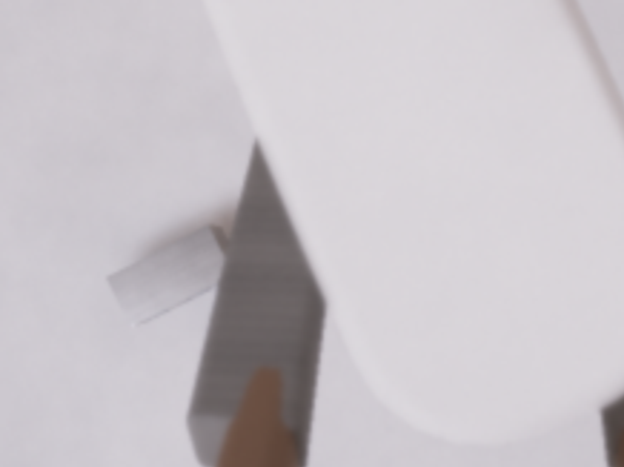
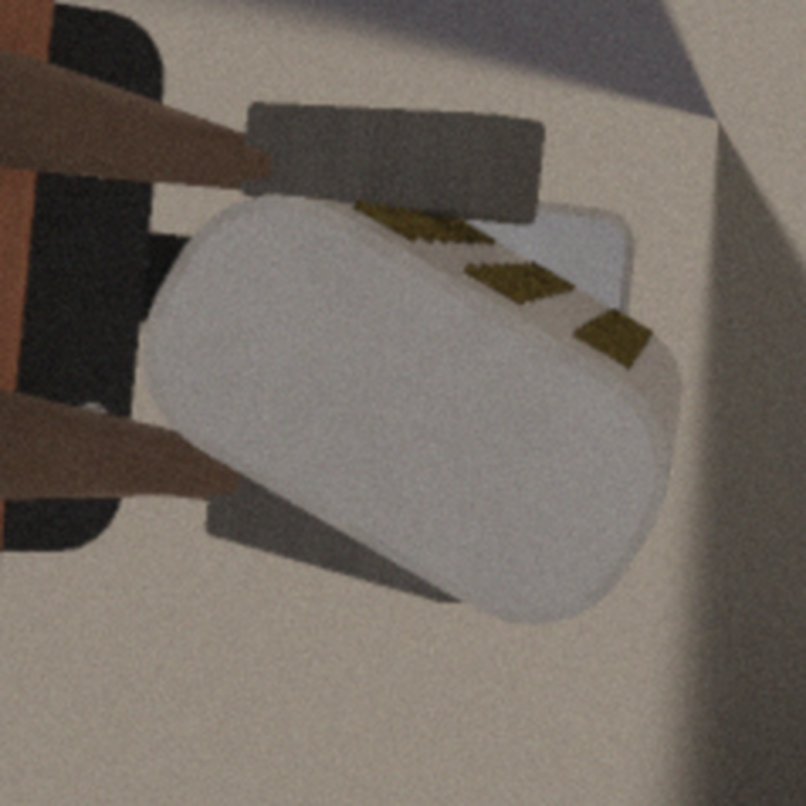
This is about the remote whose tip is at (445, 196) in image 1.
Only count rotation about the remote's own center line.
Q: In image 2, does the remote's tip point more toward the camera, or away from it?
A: Toward

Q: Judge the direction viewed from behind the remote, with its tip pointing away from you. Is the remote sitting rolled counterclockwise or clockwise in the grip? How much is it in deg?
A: Counterclockwise, 24°
